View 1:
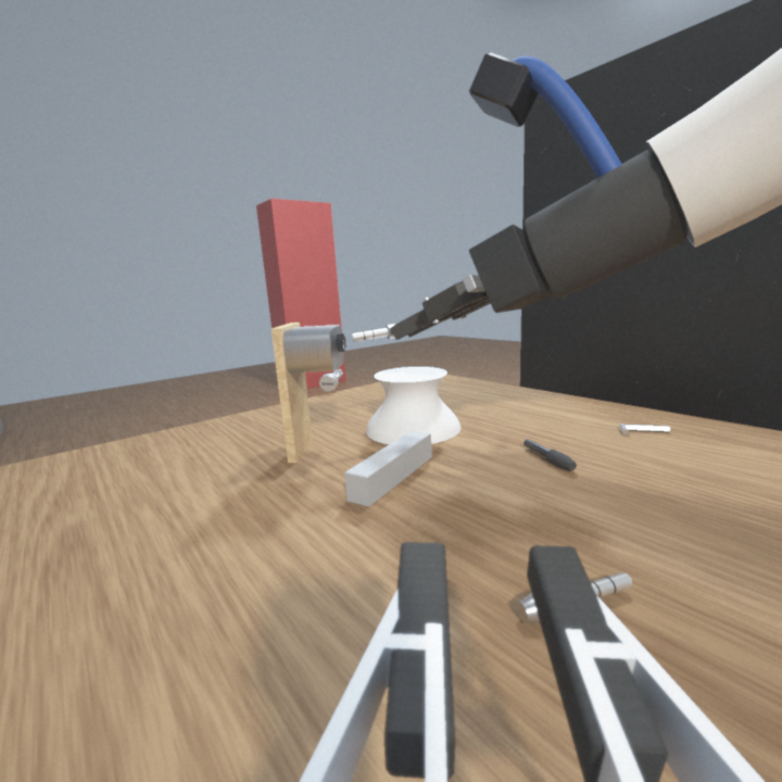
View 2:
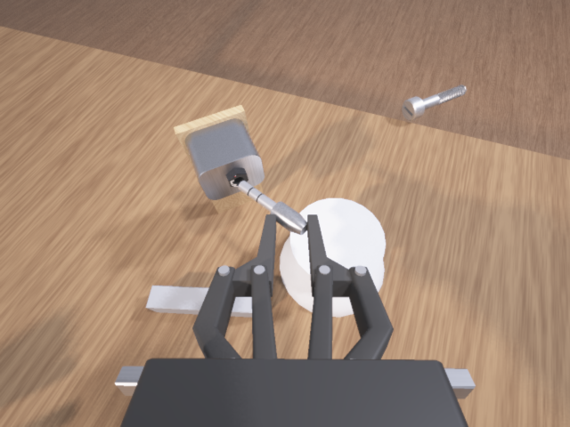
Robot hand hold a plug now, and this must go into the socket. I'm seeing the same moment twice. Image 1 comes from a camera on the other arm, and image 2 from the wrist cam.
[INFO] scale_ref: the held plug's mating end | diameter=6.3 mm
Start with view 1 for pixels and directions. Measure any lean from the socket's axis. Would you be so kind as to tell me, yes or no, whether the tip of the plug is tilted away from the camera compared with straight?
No

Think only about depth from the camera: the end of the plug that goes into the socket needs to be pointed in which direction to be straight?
Away from the camera

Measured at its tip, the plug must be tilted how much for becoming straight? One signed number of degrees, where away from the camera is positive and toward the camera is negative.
+25°

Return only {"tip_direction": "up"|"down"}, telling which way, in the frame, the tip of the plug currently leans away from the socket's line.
{"tip_direction": "down"}

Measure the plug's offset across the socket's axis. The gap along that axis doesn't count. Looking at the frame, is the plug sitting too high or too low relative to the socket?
Too high
